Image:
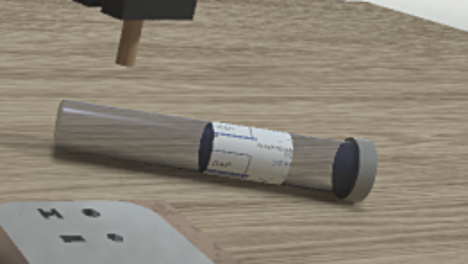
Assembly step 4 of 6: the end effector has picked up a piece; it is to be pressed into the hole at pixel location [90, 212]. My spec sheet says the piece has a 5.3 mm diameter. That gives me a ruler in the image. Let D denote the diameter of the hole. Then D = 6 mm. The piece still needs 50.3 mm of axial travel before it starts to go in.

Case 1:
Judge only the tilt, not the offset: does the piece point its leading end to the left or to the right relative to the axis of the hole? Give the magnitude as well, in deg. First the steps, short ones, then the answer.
Leading end at x=124, y=64
10 mm back along its center line: x=131, y=29
If it were straight, that would be at x=132, y=29
The difference has a component of 0.3 px to the left
At about 3.73 px/mm, that's 0.3 / 3.73 = 0.1 mm
Its upper end leans asin(0.1 / 10) = 1° that way, so its leading end points to the right
Final answer: right, 1°
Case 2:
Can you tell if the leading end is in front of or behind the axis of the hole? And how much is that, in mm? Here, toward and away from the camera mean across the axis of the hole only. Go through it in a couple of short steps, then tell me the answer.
Leading end at x=124, y=64, hole at x=90, y=212
Gap along the axis ≈ 50.3 mm
Pushed straight in, it lands at x=90, y=224
Its miss has a component of 10.9 px toward the viewer
Scale that way ≈ 1.34 px/mm
Offset = 10.9 / 1.34 = 8.1 mm
Final answer: in front, 8.1 mm
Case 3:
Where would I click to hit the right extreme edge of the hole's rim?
x=100, y=215
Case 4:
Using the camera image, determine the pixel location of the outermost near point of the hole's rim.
x=89, y=216
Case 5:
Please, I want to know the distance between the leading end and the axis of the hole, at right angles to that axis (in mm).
8.2 mm
